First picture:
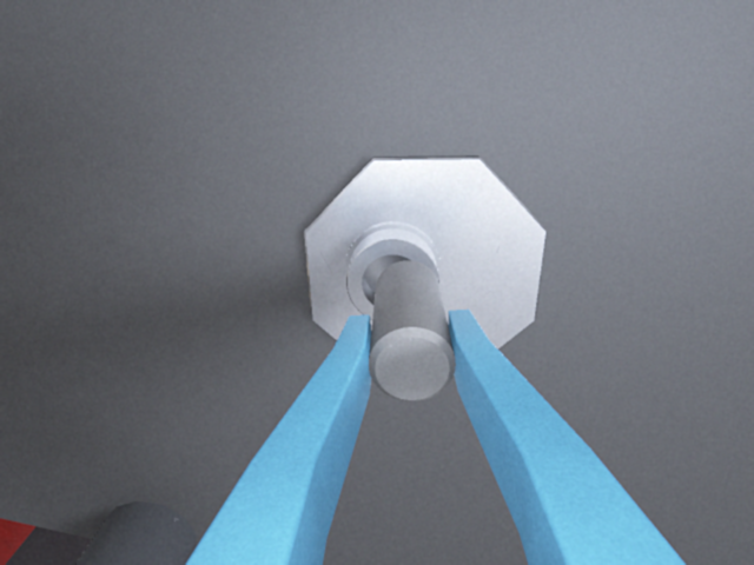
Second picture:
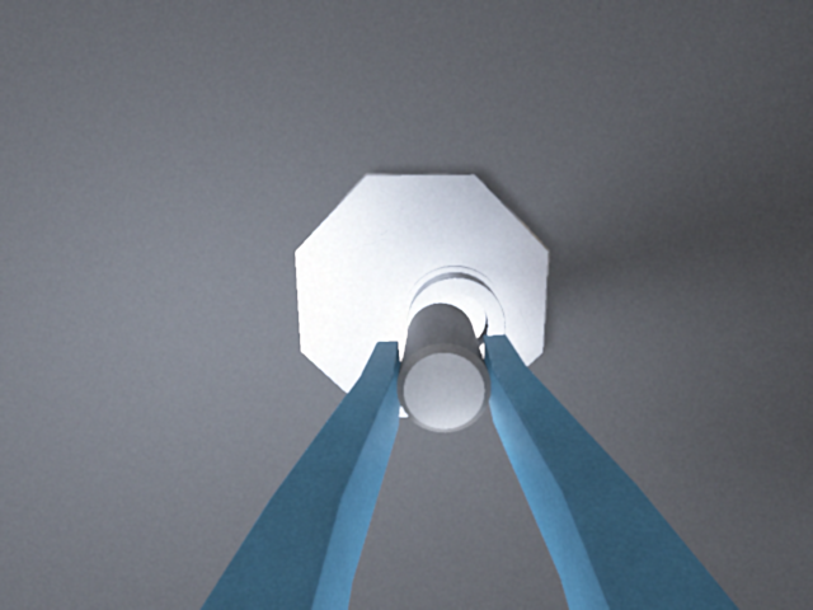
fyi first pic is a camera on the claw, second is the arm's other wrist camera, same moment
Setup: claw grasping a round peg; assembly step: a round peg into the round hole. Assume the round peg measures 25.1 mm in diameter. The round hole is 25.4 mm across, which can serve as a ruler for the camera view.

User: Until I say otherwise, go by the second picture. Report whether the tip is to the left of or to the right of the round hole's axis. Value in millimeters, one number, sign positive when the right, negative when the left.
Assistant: -5.9
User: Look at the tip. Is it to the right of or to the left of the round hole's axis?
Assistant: Left
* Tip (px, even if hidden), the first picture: (407, 288)
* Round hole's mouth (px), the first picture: (392, 283)
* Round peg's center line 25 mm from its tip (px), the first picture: (409, 317)
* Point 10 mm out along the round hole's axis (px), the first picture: (392, 293)
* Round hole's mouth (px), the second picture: (455, 326)
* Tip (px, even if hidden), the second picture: (440, 333)
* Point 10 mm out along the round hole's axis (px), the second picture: (456, 333)
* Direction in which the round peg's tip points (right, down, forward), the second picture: [0.04, -0.22, 0.97]
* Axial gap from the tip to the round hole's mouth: 7.2 mm
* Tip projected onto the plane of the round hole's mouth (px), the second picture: (440, 329)
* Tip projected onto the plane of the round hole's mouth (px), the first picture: (406, 281)
